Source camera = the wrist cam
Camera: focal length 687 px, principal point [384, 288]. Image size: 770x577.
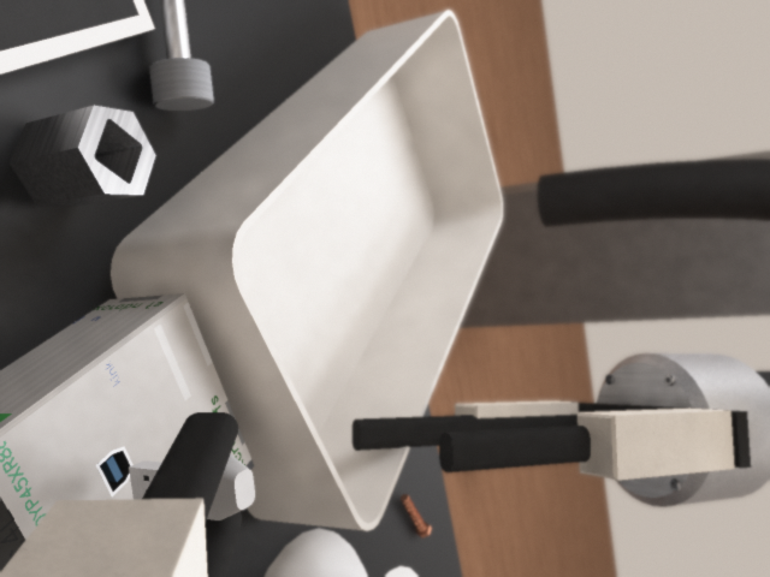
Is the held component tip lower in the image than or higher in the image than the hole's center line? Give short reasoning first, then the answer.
Leading end at [142, 477], hole at [116, 469]
Gap along the axis ≈ 9.3 mm
Pushed straight in, it lands at [114, 475]
Its miss has a component of 6.6 px down in the image
Scale that way ≈ 4.22 px/mm
Offset = 6.6 / 4.22 = 1.6 mm
=> lower
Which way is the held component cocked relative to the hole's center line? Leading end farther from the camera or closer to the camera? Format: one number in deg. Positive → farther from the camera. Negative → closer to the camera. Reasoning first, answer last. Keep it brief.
If it were straight, the held component would be seen about 45° from end-on
It's seen about 43° from end-on
Its rear end leans 45 - 43 = 2° closer to the camera, so its leading end points farther from the camera
=> 2
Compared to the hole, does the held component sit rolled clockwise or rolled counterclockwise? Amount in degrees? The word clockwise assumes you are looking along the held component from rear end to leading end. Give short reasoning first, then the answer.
Across its leading end, its midline runs from [140, 461] to [144, 493]
Matched to the hole, that would run from [135, 464] to [148, 490]
So it's rolled about 19° clockwise
=> 19° clockwise
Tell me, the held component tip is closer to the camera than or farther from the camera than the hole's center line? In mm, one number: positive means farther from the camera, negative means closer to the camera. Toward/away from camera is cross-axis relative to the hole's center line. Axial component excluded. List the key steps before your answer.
Leading end at [142, 477], hole at [116, 469]
Gap along the axis ≈ 9.3 mm
Pushed straight in, it lands at [114, 475]
Its miss has a component of 1.1 px closer to the camera
Scale that way ≈ 3.14 px/mm
Offset = 1.1 / 3.14 = 0.4 mm
=> -0.4
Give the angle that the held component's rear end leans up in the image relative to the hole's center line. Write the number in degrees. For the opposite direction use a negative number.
-1
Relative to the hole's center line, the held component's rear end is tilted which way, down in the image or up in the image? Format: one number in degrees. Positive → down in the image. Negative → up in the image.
1
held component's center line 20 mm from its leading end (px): [204, 484]
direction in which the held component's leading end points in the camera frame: [-0.88, 0.05, 0.48]
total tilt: 2°
